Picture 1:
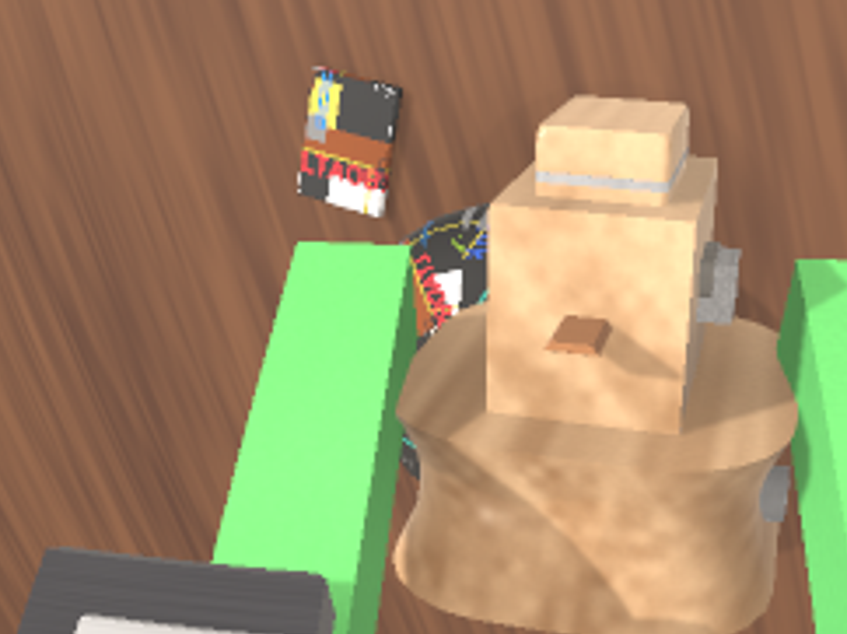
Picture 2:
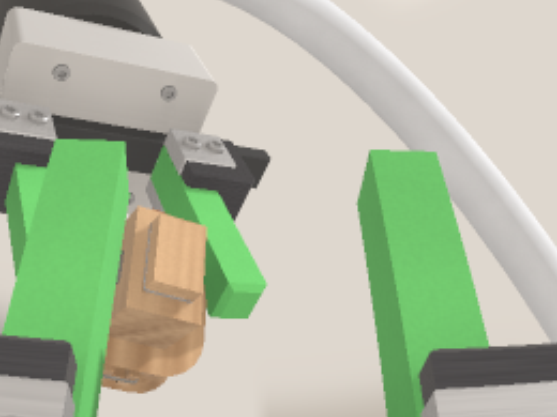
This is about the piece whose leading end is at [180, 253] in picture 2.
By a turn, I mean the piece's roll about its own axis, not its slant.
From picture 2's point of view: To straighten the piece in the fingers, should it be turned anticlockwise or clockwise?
anticlockwise

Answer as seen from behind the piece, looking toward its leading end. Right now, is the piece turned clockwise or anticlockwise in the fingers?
anticlockwise
